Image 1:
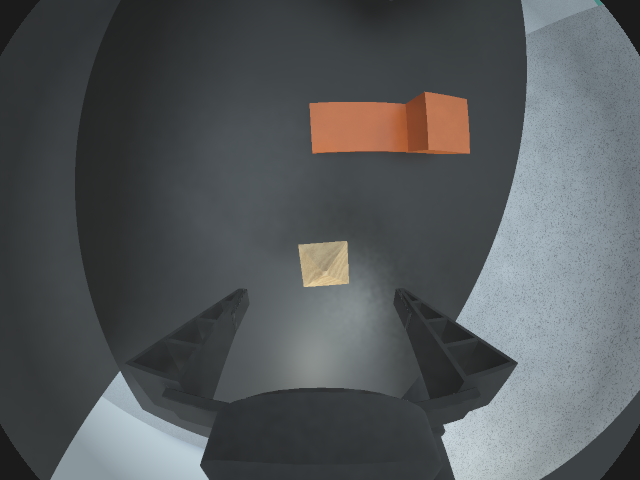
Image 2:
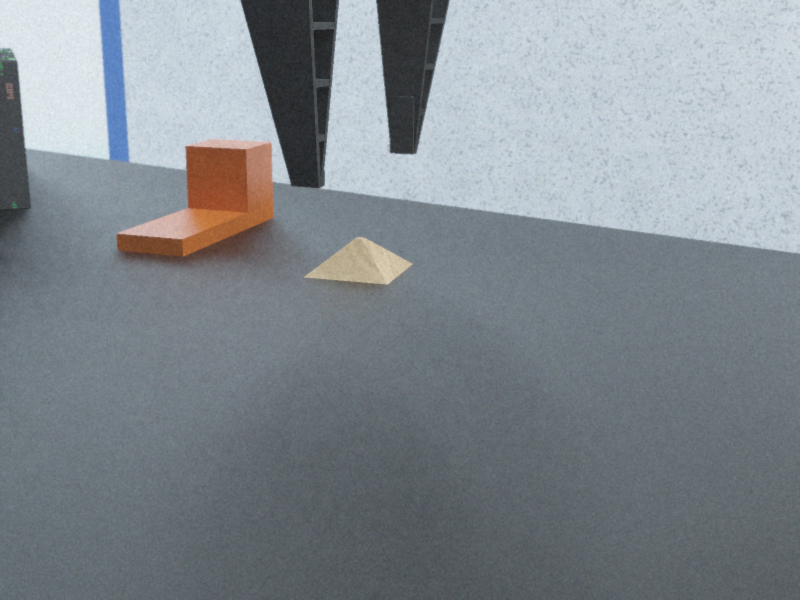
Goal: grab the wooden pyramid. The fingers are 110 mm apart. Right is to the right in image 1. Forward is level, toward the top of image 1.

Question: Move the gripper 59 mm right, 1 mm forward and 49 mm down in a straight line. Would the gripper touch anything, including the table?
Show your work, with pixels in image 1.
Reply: Path of the gripper's tip: [321, 298] to [384, 267]
Height above the table: 54 mm to 5 mm
After 66 mm, a finger hits the wooden pyramid at [316, 265].
Answer: Yes
